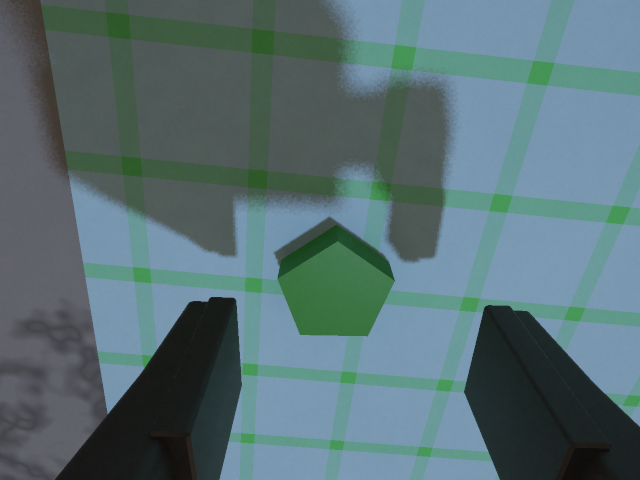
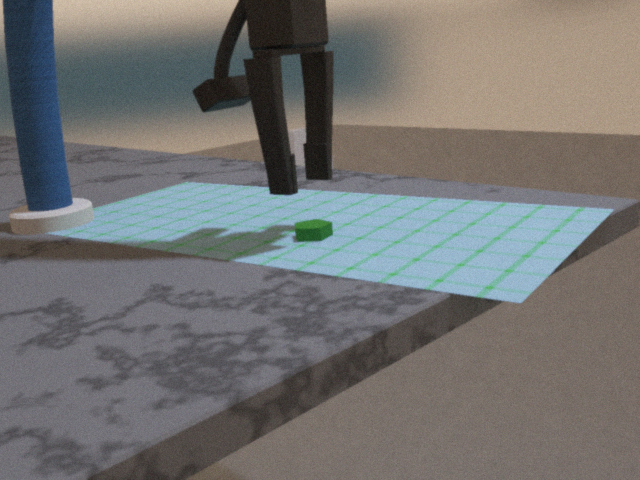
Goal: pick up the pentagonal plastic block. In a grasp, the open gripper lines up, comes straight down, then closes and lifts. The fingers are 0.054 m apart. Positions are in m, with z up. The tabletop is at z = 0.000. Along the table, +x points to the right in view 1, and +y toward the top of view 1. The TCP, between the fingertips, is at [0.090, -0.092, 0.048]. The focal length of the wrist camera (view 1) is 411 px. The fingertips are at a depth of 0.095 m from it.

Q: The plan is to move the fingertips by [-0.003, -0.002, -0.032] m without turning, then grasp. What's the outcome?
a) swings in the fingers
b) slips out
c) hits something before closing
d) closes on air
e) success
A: d

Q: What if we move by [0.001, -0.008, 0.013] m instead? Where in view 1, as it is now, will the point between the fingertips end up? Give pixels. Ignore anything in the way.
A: [362, 416]

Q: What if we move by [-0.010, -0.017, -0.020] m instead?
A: [316, 349]

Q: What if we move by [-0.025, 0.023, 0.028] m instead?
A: [202, 352]

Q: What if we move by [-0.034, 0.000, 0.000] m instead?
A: [209, 346]

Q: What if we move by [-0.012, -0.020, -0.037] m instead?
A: [311, 321]

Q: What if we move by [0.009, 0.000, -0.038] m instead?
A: [376, 267]

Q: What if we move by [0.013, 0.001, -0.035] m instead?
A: [390, 270]
